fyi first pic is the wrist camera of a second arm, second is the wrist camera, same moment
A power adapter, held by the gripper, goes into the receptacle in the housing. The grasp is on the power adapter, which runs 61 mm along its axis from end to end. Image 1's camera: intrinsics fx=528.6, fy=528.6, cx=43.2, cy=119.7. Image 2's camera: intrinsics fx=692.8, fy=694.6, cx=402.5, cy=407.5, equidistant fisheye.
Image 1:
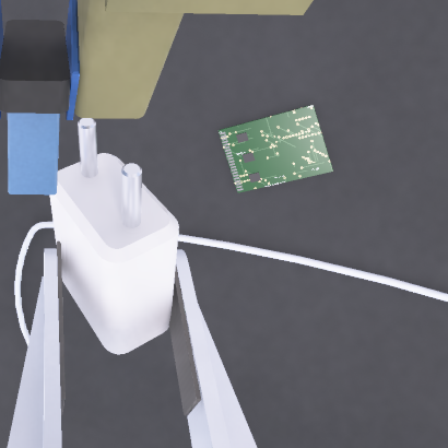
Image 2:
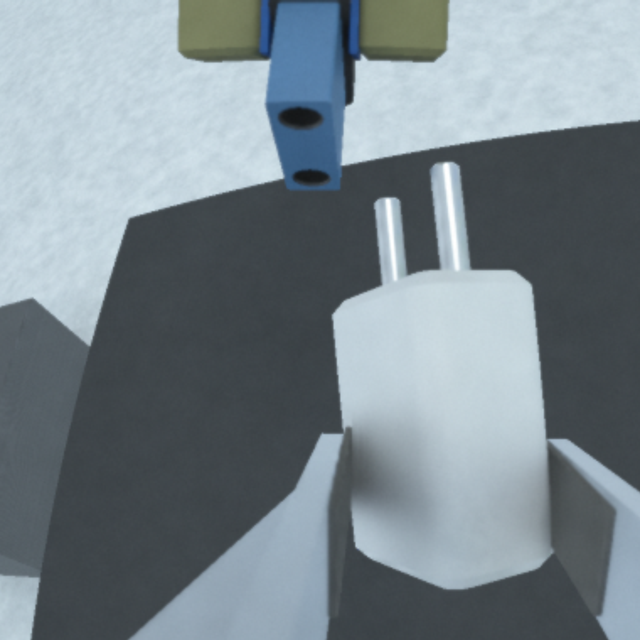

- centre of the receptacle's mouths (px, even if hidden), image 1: [33, 153]
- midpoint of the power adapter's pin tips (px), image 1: [107, 143]
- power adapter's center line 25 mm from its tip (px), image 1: [110, 218]
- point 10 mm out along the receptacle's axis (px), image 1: [32, 192]
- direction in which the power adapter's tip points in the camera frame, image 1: [-0.10, -0.78, -0.62]
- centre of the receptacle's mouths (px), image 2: [306, 150]
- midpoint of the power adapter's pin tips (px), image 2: [413, 183]
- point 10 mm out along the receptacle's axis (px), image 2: [301, 209]
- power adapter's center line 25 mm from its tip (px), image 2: [428, 337]
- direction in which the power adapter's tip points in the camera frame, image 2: [-0.09, -1.00, -0.03]
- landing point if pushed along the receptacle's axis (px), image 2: [413, 174]
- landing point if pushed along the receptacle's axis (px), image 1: [108, 137]
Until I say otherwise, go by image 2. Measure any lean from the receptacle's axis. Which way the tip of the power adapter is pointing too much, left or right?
It points too much to the left.
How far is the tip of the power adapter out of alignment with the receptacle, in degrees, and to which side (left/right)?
7.3 degrees, left
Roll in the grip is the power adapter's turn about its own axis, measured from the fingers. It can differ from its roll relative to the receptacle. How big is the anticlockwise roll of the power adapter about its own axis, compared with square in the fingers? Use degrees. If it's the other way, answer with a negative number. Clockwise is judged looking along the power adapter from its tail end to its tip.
-25.9
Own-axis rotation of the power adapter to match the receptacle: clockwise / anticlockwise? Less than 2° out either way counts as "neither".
anticlockwise
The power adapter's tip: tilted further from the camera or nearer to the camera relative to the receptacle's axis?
nearer
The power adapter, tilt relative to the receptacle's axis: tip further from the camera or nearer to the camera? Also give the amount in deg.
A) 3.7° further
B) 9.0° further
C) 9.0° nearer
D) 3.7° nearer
C
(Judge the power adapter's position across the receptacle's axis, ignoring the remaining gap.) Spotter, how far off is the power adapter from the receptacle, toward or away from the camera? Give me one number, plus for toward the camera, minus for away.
-7 mm
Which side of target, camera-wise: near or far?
Far.
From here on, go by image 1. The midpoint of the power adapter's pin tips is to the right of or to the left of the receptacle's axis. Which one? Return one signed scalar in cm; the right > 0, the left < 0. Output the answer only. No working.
1.6
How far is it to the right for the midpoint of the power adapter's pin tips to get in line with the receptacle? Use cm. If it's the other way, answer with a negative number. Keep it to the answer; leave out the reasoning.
-1.6
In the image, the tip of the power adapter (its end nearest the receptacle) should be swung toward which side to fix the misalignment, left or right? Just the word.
right
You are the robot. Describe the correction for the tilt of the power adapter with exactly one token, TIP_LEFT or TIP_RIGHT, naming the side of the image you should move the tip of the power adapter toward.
TIP_RIGHT
